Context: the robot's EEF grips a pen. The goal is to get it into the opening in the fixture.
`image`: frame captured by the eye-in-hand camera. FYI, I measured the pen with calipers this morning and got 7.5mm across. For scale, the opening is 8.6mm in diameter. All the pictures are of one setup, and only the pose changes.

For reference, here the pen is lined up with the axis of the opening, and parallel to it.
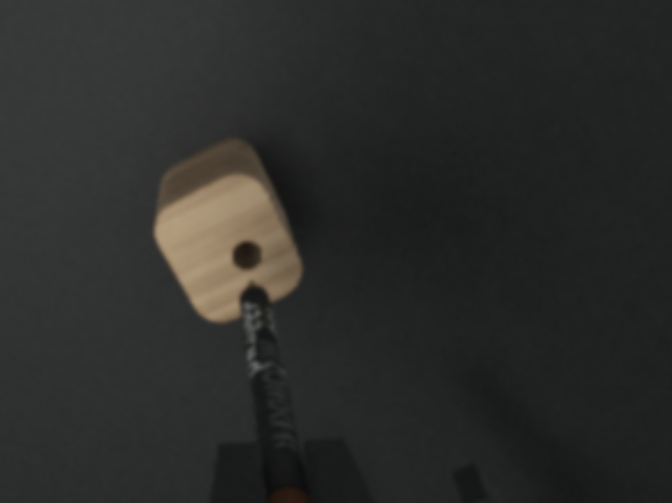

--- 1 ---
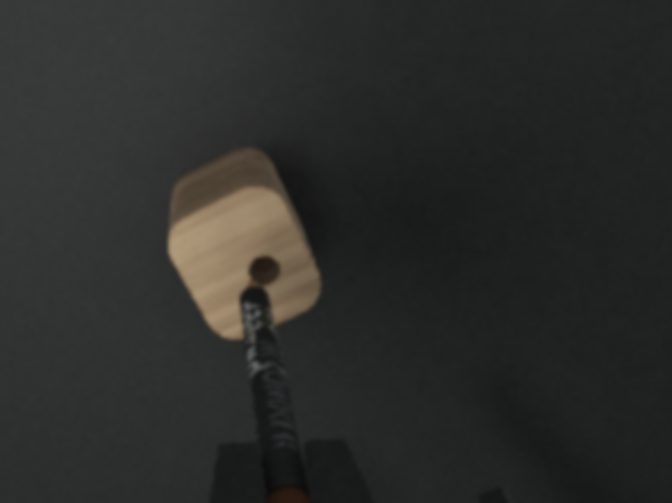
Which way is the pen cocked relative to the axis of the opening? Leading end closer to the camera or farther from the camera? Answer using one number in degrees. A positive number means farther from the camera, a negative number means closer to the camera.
0
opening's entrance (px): (264, 271)

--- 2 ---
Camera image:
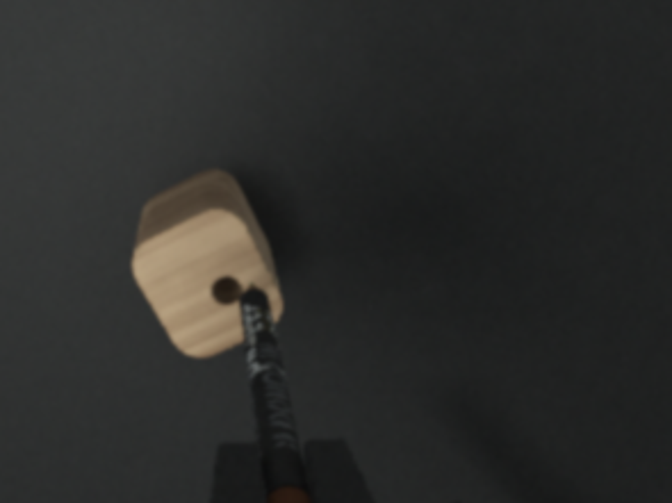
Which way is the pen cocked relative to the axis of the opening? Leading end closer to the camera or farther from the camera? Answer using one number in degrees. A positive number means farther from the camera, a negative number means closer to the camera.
0
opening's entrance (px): (226, 291)
